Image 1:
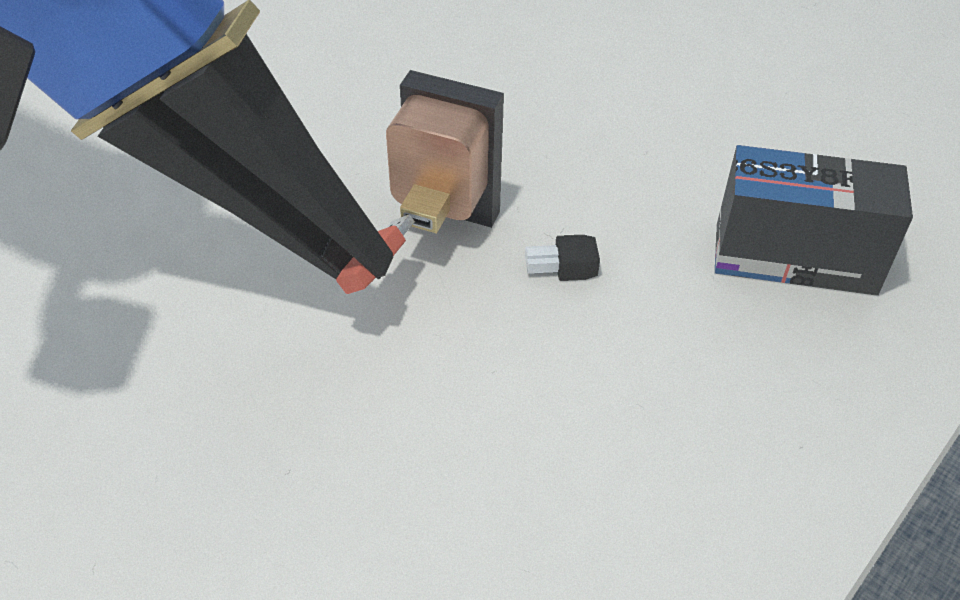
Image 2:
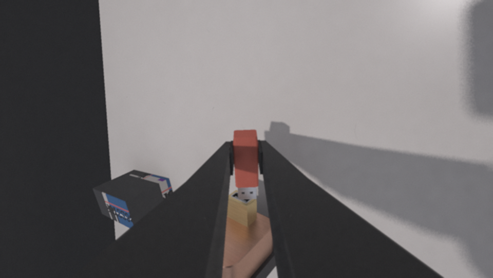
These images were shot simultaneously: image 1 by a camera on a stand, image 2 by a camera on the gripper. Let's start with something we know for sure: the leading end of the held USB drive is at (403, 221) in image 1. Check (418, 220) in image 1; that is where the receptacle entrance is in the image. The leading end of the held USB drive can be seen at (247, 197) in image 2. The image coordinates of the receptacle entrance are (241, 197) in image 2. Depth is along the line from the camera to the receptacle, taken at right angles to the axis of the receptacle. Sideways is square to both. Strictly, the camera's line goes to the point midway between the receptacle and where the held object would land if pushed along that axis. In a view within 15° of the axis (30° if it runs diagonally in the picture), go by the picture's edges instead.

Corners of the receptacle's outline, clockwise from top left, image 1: (405, 213), (430, 220), (430, 228), (405, 221)
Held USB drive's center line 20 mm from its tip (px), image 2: (246, 172)
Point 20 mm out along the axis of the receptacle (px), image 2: (240, 171)
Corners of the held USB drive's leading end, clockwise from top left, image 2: (238, 195), (256, 194), (256, 199), (238, 199)
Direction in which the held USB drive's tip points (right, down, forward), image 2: [0.03, 0.86, 0.51]
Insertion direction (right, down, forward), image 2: [0.03, 0.92, 0.40]
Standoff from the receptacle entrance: 3.1 mm
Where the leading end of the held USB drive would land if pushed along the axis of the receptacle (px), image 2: (247, 200)
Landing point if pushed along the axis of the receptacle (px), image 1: (406, 216)

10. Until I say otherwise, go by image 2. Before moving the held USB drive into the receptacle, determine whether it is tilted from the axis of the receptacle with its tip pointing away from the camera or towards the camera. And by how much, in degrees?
7.4° away

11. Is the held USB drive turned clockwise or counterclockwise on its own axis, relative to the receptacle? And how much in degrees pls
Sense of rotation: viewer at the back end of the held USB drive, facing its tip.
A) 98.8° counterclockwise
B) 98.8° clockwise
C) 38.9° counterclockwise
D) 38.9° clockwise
C

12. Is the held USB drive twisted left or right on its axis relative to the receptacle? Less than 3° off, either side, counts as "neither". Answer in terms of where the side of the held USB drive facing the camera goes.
Right

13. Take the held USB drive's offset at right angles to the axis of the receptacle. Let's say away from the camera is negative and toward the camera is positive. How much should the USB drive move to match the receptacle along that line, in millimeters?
-4.2 mm

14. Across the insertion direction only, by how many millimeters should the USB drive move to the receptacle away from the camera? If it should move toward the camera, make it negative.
+4.2 mm

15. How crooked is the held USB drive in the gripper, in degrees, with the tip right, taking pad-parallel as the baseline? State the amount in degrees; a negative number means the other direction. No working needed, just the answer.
0.2

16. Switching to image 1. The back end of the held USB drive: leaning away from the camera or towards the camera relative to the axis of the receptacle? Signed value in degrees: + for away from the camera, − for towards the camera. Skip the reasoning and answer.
-3.5

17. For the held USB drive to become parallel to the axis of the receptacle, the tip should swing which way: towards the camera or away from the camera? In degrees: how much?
3.5° towards
